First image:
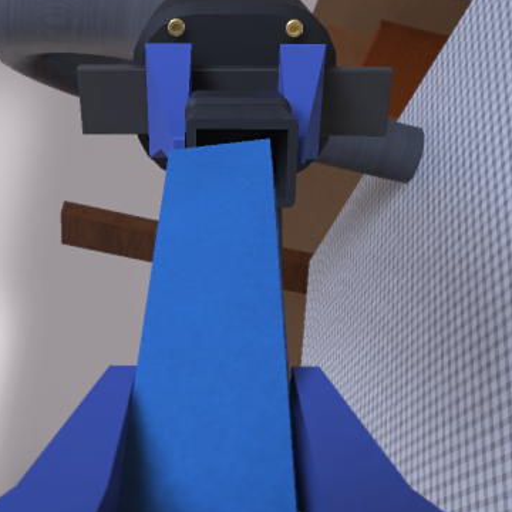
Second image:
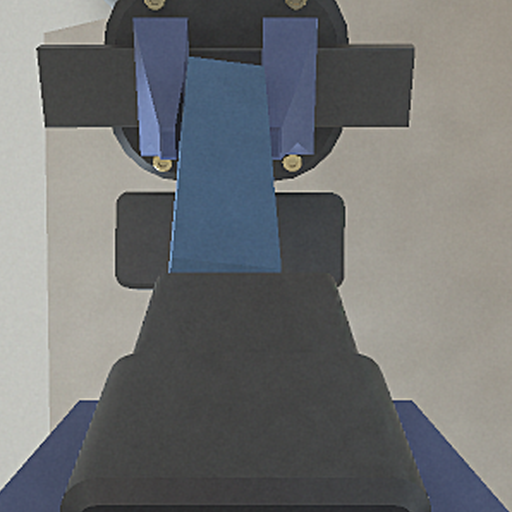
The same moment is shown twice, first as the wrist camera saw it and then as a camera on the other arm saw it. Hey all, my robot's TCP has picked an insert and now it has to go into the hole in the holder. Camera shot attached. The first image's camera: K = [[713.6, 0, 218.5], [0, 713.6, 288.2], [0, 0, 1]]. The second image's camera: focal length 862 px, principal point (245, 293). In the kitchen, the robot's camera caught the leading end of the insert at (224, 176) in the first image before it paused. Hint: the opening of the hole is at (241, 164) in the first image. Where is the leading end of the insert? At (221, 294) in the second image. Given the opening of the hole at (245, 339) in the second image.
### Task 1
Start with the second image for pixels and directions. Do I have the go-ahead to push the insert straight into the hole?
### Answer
No. Swing the insert's rear end 19.9 deg further from the camera, pivoting on its tip. Roll it 8.1 deg clockwise, as seen from its rear end. Move the insert 3.6 mm to the right and 2.3 mm nearer to the camera. Then push it straight in.
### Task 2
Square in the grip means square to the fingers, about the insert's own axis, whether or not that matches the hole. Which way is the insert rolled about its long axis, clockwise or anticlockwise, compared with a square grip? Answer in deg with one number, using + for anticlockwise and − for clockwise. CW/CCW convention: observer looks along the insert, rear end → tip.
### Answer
8.4
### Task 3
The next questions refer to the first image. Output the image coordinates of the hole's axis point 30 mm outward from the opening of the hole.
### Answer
(247, 196)
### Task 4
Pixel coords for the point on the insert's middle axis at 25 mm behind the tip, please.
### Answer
(221, 268)
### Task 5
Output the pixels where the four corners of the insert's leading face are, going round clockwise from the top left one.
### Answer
(169, 150), (269, 138), (276, 201), (181, 211)
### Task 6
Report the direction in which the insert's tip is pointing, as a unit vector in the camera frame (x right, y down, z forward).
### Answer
[0.02, -0.64, 0.77]
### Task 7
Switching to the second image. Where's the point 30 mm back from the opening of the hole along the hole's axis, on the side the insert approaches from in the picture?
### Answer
(245, 270)
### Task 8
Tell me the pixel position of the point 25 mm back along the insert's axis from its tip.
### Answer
(222, 206)
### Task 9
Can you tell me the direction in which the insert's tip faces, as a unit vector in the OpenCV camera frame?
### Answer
[0.02, 0.62, -0.78]
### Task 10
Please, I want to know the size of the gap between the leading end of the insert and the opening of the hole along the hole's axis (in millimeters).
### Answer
24.0
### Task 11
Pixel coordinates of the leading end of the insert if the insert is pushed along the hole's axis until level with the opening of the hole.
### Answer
(216, 355)
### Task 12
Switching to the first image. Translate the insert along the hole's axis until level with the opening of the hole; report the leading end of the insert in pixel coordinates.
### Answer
(223, 153)
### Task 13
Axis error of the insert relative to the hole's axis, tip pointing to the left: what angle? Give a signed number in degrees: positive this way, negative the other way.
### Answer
-1.2
